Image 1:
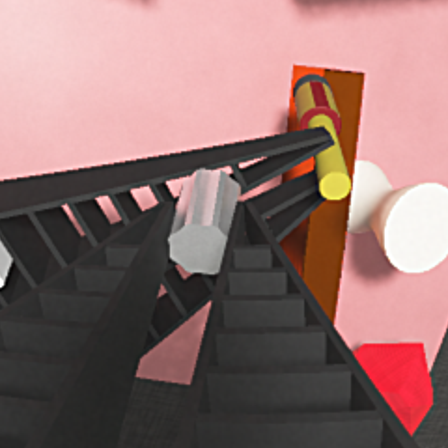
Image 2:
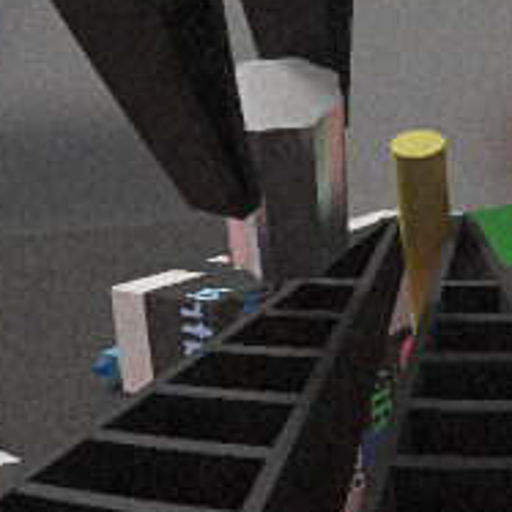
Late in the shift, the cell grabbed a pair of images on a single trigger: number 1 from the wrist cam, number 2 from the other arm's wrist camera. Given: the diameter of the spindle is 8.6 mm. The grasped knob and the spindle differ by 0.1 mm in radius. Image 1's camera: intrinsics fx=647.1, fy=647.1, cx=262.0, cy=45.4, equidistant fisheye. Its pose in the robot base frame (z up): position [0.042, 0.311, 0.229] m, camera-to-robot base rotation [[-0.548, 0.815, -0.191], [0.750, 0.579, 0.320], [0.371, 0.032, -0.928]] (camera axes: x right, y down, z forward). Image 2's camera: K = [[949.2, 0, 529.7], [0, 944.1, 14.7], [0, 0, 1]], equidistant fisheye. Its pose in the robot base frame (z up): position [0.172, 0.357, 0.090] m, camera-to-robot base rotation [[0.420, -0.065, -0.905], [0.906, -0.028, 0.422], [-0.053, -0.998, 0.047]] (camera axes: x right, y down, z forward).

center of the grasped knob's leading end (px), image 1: [211, 192]
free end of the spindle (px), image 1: [335, 186]
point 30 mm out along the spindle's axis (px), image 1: [349, 244]
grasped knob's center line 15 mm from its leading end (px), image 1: [205, 227]
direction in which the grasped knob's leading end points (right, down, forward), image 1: [0.04, -0.38, 0.92]
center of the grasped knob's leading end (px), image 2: [288, 242]
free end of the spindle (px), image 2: [417, 143]
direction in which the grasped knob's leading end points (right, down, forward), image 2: [-0.08, 0.88, 0.46]
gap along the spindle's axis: 2 mm
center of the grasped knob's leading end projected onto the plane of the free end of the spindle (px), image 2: [291, 256]
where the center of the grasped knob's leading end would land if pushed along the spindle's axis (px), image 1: [211, 189]

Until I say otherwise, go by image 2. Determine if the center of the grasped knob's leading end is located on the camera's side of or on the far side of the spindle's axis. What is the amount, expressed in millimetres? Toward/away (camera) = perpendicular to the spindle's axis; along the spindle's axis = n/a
27 mm to the camera's side

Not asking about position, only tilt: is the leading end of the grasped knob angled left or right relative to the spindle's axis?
left

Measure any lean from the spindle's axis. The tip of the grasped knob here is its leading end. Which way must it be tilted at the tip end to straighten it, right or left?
right

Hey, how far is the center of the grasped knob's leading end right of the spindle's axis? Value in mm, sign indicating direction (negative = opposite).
-20

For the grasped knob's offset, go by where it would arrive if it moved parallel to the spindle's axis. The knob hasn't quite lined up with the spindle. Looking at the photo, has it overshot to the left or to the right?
It has overshot to the left.

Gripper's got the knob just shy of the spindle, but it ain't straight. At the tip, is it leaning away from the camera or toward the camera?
Away

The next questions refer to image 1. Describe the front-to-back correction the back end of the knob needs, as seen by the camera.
Leaning toward the camera

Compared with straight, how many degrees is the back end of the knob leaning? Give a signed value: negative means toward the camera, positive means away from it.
+8°
